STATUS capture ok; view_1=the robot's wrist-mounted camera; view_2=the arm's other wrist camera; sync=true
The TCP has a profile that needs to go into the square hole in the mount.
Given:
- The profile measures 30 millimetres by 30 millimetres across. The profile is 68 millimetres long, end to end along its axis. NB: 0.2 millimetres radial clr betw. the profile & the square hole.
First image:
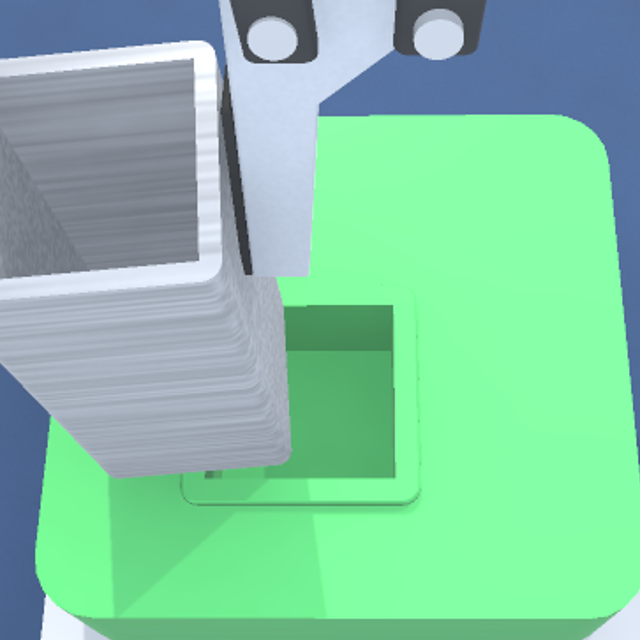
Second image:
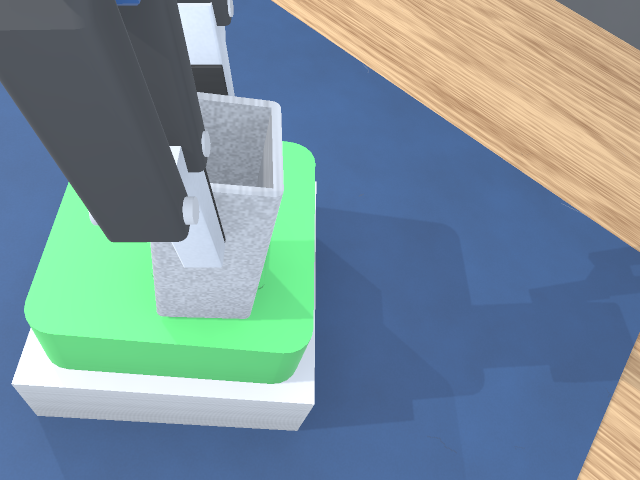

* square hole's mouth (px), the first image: (301, 389)
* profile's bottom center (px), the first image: (196, 383)
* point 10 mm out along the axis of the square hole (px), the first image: (298, 366)
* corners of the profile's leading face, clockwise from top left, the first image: (106, 308), (282, 292), (292, 463), (105, 479)
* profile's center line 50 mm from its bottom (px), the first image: (120, 243)
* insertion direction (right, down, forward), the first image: [0.03, 0.38, 0.92]
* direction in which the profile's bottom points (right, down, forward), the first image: [0.06, 0.37, 0.93]
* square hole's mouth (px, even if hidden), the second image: (214, 236)
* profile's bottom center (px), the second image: (206, 276)
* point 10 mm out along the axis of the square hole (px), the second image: (215, 220)
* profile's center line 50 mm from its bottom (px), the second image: (214, 186)
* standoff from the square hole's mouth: 0.9 mm
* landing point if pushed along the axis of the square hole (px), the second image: (206, 277)
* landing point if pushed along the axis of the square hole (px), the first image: (197, 385)
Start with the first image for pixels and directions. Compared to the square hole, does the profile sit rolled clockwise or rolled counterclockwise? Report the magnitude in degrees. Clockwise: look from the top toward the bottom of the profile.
counterclockwise, 4 degrees
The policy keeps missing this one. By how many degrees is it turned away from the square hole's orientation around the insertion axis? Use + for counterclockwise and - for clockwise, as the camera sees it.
4°
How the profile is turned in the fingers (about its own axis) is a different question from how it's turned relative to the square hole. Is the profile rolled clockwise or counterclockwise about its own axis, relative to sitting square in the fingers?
counterclockwise
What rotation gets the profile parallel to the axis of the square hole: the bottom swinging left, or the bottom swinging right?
left
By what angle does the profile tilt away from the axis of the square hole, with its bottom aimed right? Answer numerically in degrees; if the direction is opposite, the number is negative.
2
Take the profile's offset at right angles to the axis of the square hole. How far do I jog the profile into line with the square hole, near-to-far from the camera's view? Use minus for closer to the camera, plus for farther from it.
-5.9 mm
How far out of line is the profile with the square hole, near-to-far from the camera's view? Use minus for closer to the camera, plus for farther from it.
+5.9 mm
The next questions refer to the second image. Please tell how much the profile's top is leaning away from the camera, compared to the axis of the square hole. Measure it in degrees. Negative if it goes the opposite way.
-2
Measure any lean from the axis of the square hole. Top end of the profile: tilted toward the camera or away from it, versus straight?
Toward
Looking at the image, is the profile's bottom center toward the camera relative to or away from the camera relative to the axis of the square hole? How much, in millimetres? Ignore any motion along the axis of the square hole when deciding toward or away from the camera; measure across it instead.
toward, 17.2 mm
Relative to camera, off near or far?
Near
